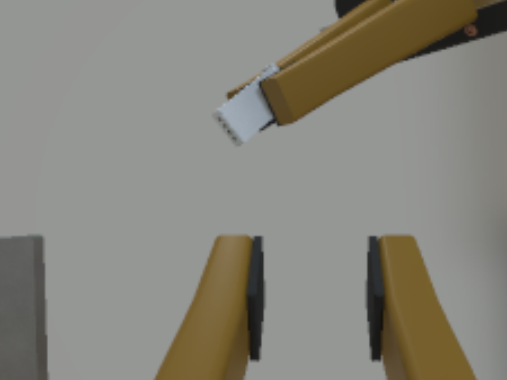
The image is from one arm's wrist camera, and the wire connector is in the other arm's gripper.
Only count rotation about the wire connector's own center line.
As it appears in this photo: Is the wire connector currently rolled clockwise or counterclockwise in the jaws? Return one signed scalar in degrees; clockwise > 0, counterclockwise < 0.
-11.7
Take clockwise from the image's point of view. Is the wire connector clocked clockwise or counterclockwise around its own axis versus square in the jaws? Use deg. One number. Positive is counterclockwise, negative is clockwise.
11.7
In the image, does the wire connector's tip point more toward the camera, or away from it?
Toward
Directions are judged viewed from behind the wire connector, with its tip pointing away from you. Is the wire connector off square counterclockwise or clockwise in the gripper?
Clockwise
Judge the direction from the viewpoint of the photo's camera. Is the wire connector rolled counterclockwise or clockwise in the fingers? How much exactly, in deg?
Counterclockwise, 11.7°
